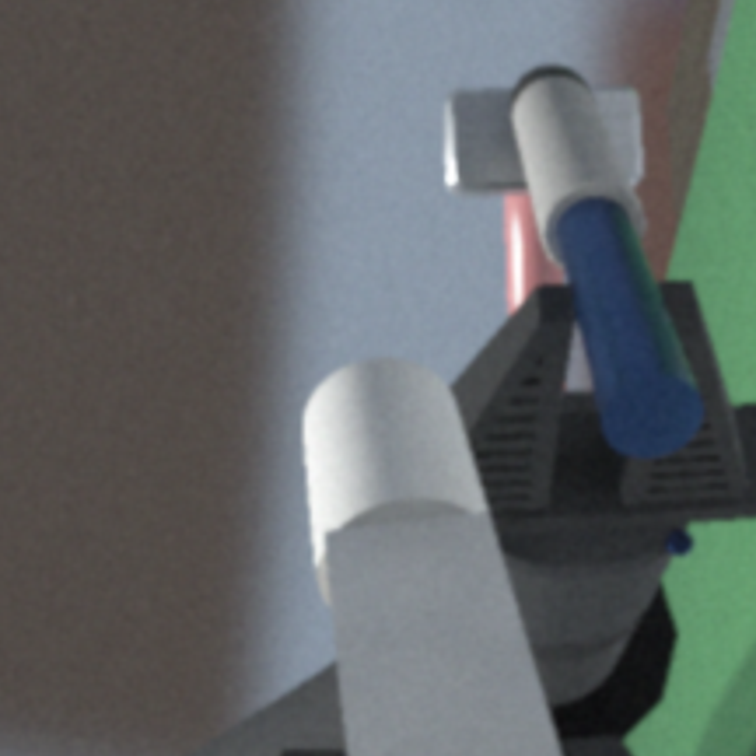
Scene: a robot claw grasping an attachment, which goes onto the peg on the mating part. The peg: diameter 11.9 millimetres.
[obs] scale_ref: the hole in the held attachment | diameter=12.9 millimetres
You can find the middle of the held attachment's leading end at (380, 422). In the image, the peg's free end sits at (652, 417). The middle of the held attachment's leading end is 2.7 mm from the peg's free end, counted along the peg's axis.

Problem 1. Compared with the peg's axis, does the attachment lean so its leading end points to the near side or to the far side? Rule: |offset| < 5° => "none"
none
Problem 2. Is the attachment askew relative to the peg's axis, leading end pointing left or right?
left
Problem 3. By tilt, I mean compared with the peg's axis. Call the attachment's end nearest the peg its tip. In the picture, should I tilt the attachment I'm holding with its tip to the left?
No
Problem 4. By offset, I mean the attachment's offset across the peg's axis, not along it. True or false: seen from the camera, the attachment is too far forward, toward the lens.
True
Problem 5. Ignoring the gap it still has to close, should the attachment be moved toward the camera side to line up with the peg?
No
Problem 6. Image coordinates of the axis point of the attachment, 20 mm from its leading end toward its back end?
(403, 539)
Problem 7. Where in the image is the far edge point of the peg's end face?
(654, 457)
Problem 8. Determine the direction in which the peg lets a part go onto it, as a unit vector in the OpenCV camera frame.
[-0.01, -0.52, 0.85]
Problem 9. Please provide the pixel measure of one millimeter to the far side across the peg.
6.9
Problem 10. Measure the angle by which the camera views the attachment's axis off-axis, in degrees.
35
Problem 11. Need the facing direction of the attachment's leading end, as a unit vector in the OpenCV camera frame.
[-0.14, -0.49, 0.86]
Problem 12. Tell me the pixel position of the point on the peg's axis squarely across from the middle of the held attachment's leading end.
(657, 431)
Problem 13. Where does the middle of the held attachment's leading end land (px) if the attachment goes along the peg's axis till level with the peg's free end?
(381, 407)
